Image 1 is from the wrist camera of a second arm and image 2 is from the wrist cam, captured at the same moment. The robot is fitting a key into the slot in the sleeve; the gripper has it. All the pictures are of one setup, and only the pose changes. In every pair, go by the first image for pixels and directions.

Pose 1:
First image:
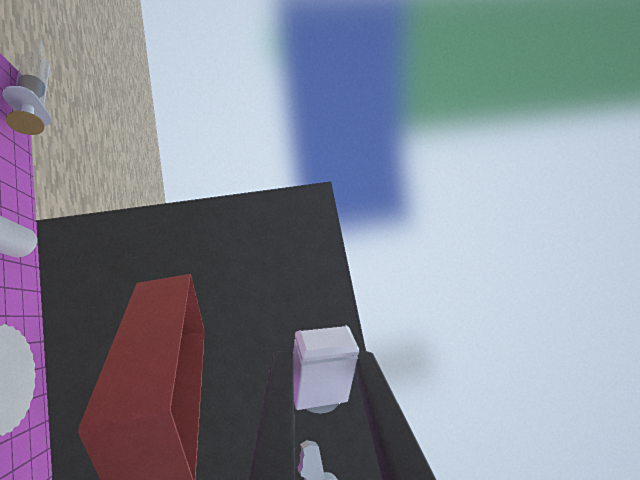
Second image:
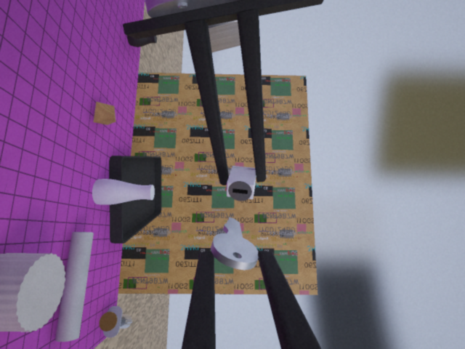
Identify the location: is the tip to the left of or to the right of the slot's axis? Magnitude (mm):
left, 1.7 mm
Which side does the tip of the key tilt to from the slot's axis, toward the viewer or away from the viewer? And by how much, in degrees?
away, 7.9°
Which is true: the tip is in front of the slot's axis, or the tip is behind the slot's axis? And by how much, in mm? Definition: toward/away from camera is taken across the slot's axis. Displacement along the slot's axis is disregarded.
in front, 0.5 mm
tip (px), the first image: (304, 444)

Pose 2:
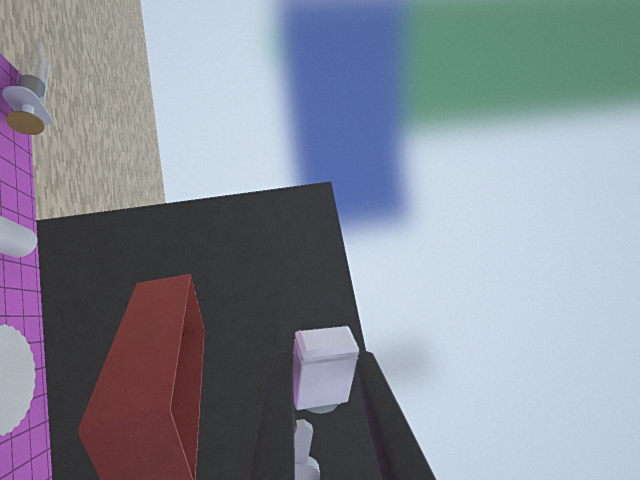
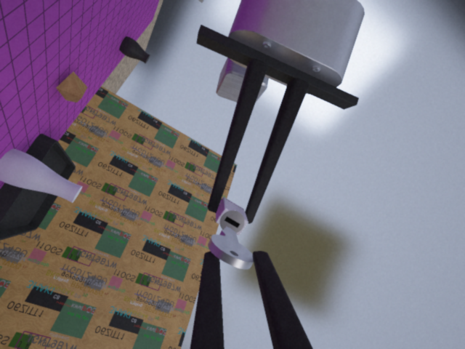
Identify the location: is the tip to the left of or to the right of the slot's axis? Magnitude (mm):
left, 4.3 mm
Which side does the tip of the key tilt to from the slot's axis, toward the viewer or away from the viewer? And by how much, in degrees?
away, 5.4°
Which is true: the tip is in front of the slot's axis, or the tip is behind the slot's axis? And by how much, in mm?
in front, 1.5 mm
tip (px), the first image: (300, 422)

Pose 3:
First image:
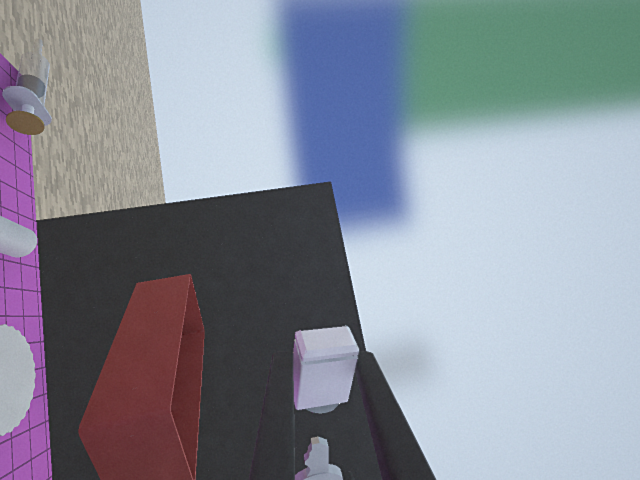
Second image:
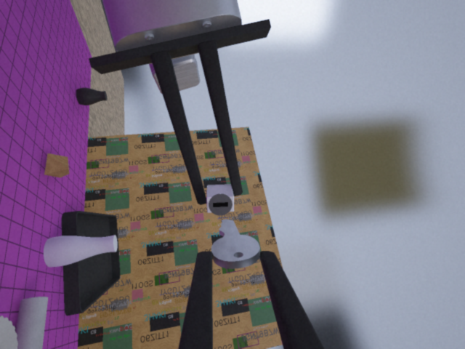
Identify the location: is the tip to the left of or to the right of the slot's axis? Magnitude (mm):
right, 1.6 mm
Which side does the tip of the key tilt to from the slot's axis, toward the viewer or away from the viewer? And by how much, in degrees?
toward, 1.6°
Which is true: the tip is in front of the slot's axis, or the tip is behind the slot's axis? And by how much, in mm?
in front, 0.4 mm
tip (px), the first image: (315, 440)

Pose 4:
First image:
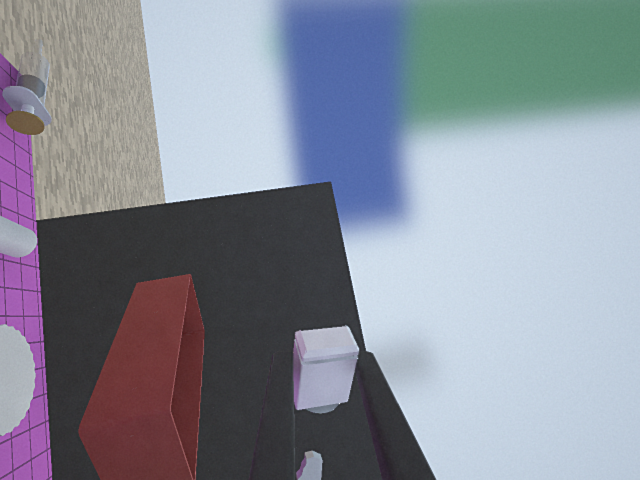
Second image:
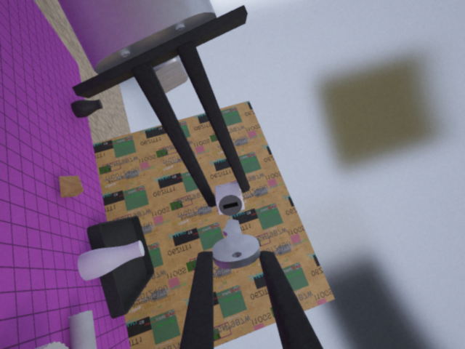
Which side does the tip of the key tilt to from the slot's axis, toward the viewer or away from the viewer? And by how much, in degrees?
away, 5.5°
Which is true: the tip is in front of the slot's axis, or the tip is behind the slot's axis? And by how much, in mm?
in front, 5.0 mm
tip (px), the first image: (309, 454)

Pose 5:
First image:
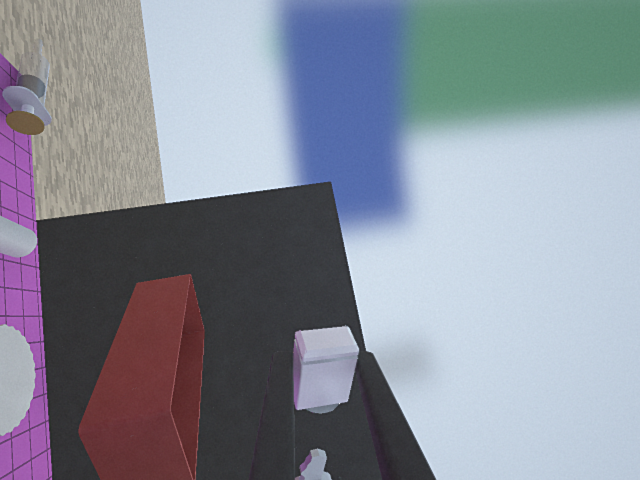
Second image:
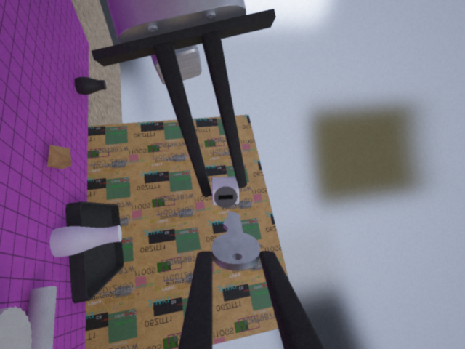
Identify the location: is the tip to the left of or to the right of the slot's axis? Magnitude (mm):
right, 2.3 mm
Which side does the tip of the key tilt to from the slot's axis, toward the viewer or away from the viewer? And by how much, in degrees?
toward, 4.1°
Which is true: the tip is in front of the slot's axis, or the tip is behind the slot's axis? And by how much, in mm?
in front, 2.7 mm
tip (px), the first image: (314, 452)
